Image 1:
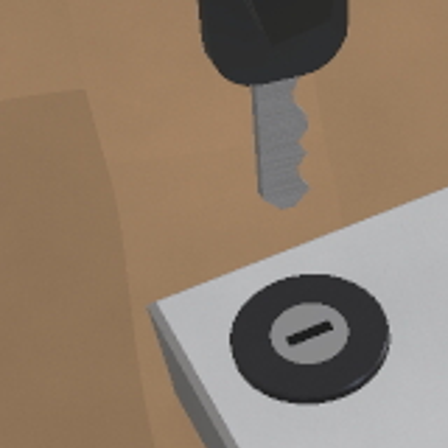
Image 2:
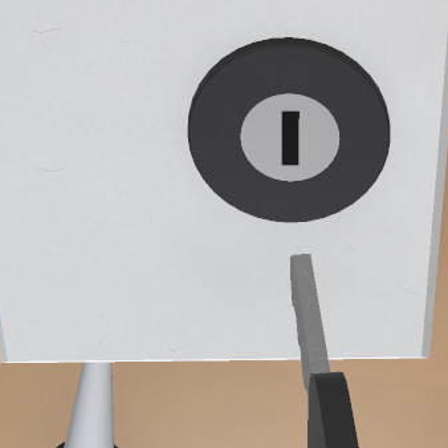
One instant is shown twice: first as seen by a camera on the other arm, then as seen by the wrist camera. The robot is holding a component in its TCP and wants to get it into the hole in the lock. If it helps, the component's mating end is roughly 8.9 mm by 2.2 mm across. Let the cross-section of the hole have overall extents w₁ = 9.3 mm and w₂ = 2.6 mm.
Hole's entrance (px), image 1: (309, 333)
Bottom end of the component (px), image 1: (285, 204)
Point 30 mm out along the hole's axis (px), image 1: (287, 222)
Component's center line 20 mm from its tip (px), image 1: (280, 104)
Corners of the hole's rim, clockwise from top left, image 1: (284, 337), (328, 319), (334, 329), (290, 347)
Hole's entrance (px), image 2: (290, 138)
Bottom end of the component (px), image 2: (298, 264)
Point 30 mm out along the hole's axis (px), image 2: (292, 246)
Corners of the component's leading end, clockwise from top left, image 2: (290, 257), (307, 256), (307, 271), (290, 272)
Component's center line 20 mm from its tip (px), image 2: (316, 378)
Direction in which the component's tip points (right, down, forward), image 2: [-0.21, -0.69, 0.69]
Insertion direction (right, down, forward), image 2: [-0.13, -0.59, 0.80]
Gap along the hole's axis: 33.6 mm
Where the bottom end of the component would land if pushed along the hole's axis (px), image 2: (295, 141)
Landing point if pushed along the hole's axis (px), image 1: (310, 329)
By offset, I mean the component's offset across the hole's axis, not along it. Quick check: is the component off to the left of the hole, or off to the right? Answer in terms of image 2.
It's off to the right.
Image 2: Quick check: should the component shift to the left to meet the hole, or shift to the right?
It should shift to the left.
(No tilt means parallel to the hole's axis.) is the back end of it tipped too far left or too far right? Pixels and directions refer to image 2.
right
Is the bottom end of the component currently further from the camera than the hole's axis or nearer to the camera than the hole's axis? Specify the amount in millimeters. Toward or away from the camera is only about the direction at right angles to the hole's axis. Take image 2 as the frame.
0.5 mm further
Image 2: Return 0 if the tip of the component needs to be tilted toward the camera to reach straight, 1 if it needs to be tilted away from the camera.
1
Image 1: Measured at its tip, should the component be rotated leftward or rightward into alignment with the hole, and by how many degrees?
Rightward, 6.6°
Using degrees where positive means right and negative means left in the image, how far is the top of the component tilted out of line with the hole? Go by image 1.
6.6°
